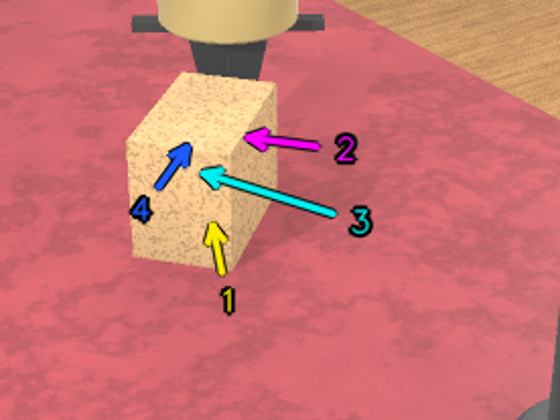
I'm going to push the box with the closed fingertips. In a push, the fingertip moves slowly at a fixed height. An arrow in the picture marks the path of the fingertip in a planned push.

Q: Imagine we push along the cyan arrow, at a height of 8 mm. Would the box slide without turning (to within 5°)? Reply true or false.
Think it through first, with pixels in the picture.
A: The push goes from [333, 213] to [203, 173].
In the picture, it goes mostly left.
The center of mass is at [206, 168]. Projected to the push's height, it's at [207, 209].
The push's line passes above the center of mass.
Pushing left, above the center of mass, turns it counterclockwise.
Answer: false
